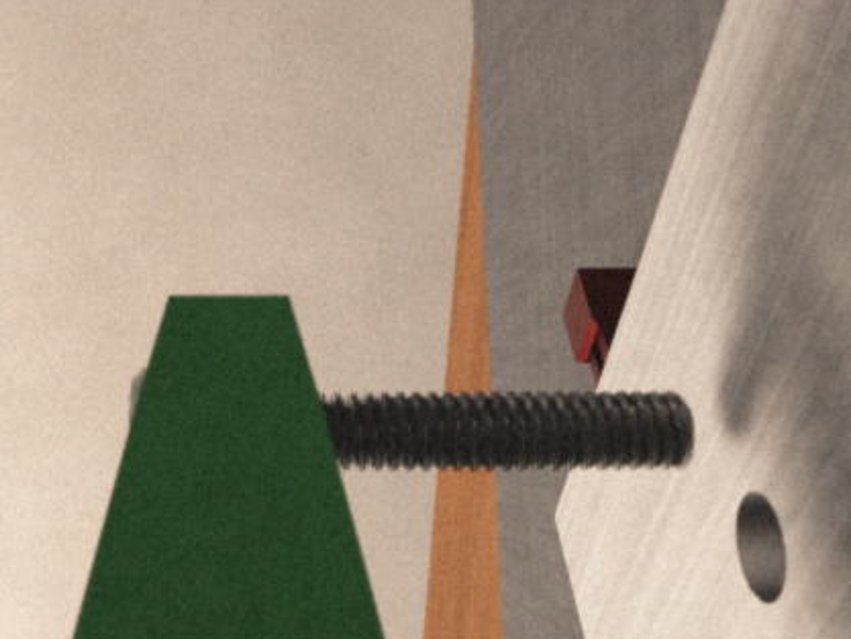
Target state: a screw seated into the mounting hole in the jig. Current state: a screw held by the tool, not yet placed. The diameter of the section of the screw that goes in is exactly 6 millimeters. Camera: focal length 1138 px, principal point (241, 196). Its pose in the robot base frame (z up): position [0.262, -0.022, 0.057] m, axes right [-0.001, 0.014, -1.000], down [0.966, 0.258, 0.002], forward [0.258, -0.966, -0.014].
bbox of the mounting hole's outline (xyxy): [735, 491, 786, 603]
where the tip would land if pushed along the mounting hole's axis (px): (725, 430)
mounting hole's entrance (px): (759, 546)
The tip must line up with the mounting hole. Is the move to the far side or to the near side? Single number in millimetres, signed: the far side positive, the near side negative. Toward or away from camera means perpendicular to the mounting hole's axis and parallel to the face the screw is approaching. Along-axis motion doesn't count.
-3.4
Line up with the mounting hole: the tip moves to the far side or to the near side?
near side
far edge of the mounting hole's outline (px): (736, 544)
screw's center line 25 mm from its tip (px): (341, 431)
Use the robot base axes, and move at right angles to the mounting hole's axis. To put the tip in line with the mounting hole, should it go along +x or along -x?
+x
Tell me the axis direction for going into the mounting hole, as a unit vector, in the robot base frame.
[0.00, 0.00, -1.00]
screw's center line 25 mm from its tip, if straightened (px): (341, 432)
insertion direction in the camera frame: [1.00, 0.00, 0.01]
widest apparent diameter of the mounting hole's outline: 114 px
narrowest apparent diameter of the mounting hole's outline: 48 px
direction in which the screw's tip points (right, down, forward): [1.00, 0.00, 0.01]
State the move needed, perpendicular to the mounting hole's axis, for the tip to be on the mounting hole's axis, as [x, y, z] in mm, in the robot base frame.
[5.3, 6.9, 0.0]
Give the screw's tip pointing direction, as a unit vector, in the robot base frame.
[0.00, 0.00, -1.00]
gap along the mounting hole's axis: 3.4 mm
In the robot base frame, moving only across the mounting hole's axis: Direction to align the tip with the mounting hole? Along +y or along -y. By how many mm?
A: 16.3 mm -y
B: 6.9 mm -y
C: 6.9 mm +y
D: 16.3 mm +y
C
